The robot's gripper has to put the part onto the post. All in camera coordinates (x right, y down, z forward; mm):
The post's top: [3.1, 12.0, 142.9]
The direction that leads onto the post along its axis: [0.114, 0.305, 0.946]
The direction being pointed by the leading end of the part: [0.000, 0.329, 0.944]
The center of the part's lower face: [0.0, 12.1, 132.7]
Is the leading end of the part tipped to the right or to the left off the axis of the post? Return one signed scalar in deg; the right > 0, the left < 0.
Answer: -7
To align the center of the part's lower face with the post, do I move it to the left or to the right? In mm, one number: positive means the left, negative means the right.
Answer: -2
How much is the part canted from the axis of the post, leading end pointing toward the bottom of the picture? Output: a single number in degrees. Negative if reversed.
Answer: 1
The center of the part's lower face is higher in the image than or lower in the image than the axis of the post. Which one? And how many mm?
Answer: Lower, 3 mm
